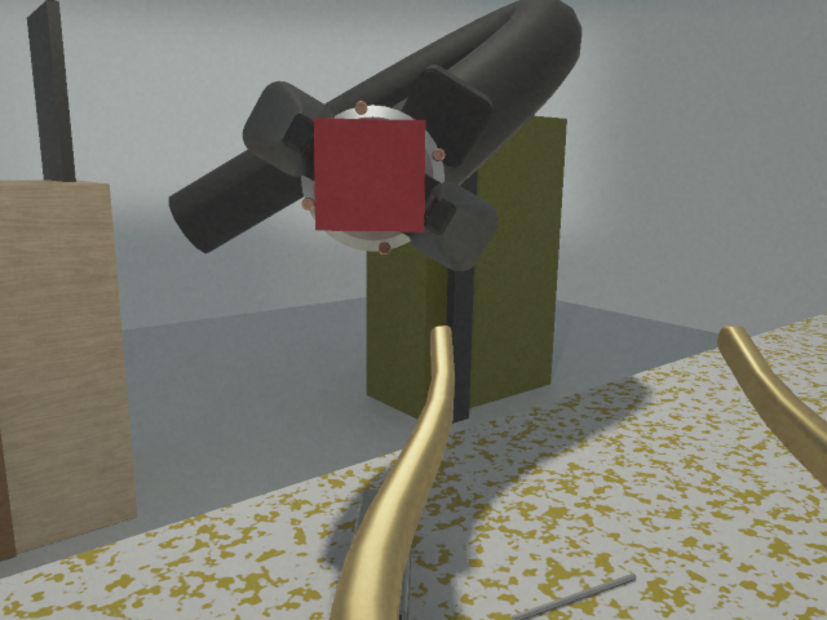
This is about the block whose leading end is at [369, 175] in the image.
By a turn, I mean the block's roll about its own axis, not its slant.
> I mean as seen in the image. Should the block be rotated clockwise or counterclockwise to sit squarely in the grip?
clockwise
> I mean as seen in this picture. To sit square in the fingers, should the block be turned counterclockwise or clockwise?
clockwise
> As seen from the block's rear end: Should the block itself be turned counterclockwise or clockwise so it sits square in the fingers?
counterclockwise
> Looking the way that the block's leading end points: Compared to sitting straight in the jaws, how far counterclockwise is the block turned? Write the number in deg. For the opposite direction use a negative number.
-30
